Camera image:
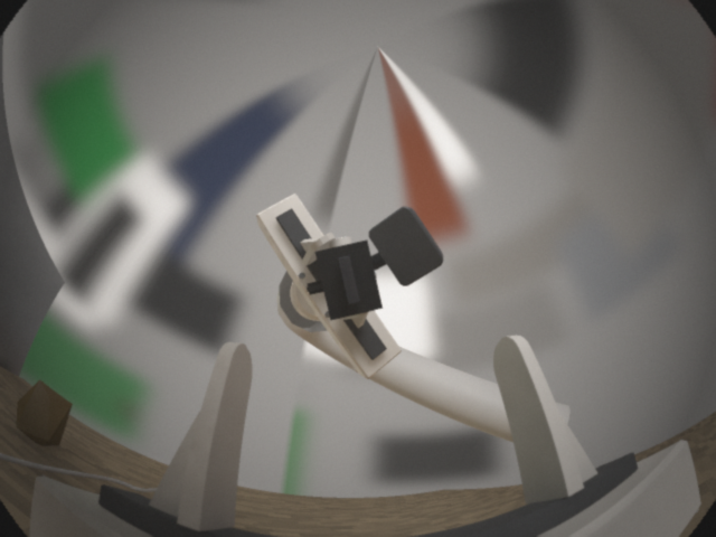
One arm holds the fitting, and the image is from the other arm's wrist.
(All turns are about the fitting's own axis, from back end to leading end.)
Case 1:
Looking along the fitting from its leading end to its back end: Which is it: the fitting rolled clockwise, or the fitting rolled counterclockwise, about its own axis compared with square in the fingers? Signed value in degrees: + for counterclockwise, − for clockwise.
-21
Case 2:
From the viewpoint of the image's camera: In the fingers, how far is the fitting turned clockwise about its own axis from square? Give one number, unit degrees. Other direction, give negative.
21
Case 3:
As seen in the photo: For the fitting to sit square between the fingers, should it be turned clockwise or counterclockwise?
Counterclockwise
